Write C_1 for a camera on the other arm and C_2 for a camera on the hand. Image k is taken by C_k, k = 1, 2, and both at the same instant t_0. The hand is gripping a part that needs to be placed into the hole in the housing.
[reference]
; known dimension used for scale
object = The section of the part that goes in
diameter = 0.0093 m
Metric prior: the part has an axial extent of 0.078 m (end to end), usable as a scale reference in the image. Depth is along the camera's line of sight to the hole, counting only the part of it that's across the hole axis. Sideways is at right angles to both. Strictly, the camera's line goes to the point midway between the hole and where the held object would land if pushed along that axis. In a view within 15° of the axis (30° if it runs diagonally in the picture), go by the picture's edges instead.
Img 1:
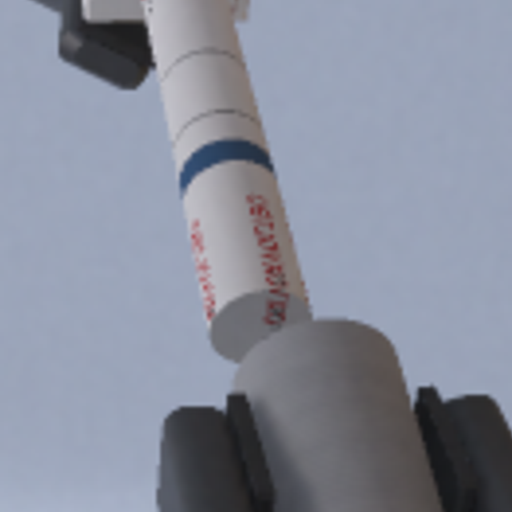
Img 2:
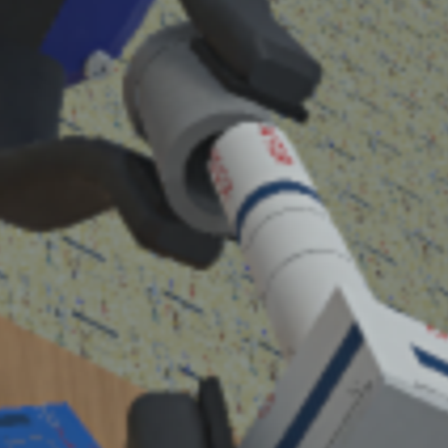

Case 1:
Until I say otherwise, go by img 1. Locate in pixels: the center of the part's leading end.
[261, 328]
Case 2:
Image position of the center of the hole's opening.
[316, 379]
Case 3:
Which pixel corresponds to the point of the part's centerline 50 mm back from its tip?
[187, 11]
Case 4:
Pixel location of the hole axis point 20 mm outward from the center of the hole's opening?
[278, 227]
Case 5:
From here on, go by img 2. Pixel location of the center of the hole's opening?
[228, 174]
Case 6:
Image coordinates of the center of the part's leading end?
[252, 162]
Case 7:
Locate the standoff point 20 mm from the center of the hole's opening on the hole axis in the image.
[257, 242]
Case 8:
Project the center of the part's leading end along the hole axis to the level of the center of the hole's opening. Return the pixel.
[243, 143]
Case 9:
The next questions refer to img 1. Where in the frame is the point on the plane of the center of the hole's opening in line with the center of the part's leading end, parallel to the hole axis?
[272, 379]
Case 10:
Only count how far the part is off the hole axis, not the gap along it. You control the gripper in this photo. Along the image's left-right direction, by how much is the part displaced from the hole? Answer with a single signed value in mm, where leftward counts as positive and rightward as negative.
+3.7 mm
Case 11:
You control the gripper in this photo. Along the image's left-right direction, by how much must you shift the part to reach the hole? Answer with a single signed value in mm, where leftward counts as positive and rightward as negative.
-3.7 mm
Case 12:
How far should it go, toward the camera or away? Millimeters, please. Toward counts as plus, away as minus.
-1.4 mm
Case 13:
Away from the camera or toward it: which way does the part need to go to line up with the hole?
away
